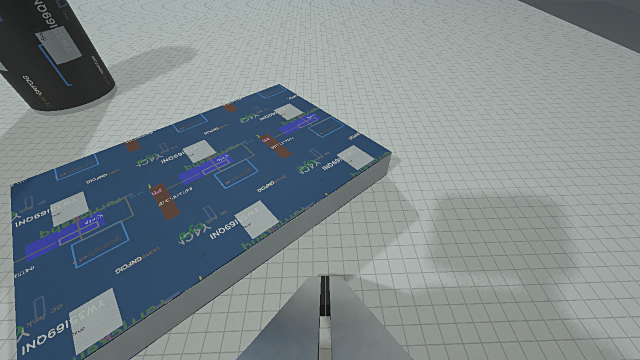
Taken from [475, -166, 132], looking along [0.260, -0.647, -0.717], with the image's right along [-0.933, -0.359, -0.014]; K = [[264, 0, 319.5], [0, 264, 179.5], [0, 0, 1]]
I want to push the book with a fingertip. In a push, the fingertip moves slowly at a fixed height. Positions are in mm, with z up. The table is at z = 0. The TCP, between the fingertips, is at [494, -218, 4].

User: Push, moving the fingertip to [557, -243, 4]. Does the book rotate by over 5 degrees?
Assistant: No.
